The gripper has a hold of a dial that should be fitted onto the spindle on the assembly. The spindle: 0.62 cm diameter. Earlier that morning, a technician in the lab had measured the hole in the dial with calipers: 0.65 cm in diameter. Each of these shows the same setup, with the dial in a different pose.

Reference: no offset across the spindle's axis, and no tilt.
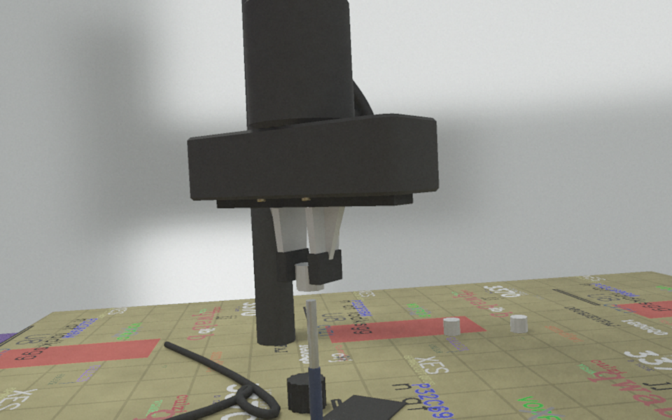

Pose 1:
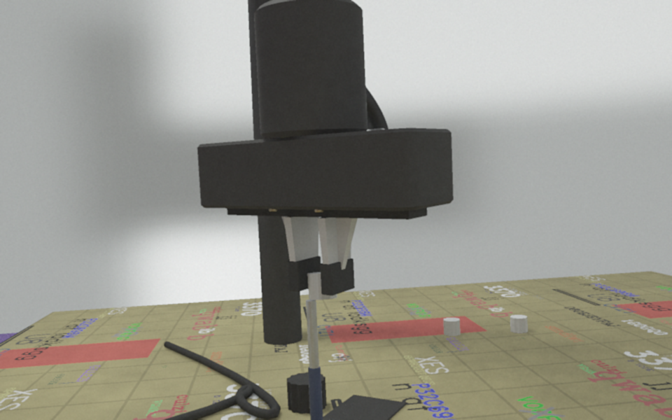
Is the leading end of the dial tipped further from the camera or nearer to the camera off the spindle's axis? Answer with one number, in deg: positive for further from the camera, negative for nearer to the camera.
-6

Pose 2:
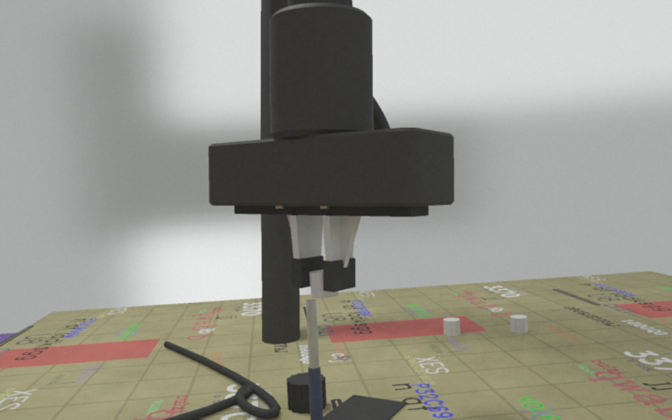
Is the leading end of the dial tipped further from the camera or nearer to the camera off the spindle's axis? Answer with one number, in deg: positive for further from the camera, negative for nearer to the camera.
-2

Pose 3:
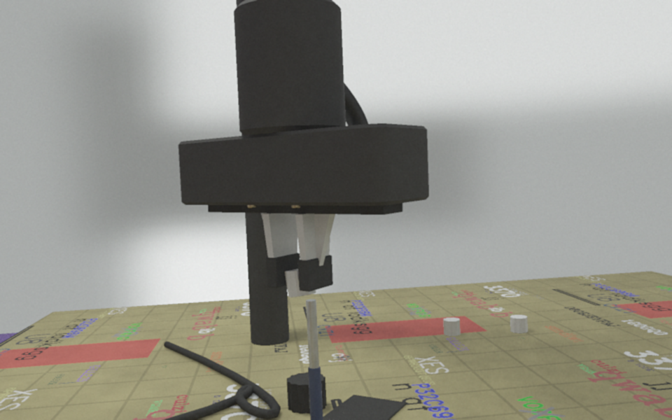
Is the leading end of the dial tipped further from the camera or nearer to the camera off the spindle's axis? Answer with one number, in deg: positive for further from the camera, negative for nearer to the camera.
-5

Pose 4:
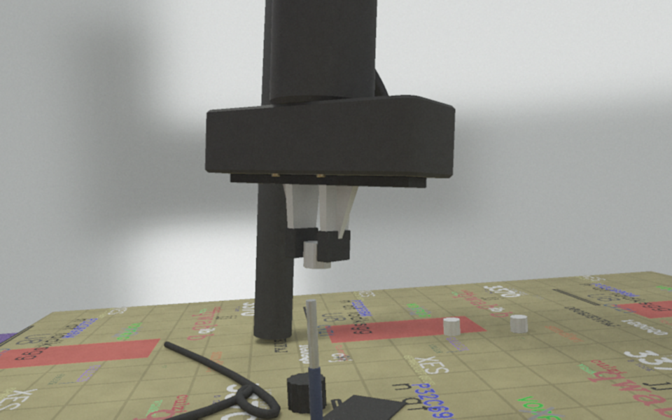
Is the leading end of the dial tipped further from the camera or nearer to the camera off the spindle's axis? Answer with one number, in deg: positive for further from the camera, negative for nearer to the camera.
0

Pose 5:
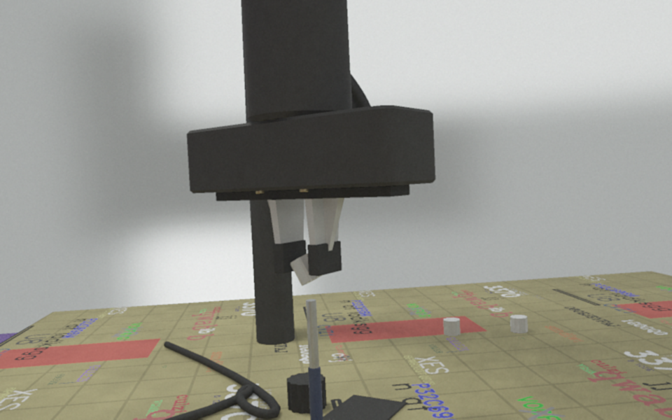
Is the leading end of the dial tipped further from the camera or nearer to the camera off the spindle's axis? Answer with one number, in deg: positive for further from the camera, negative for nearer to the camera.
-12

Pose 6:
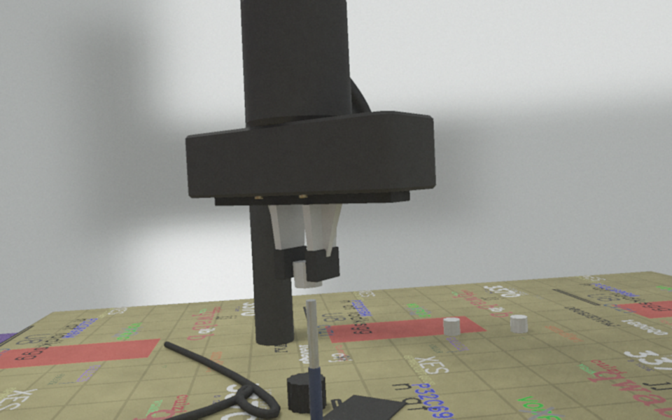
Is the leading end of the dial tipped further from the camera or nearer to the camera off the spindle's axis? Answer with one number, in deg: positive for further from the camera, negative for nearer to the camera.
-3

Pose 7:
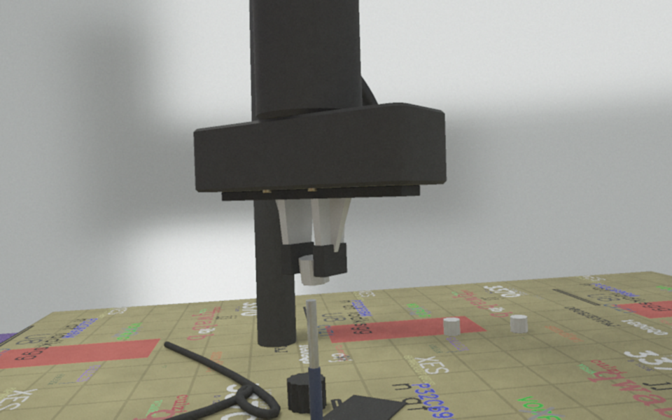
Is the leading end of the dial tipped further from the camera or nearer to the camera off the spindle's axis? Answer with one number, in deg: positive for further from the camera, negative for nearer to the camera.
4
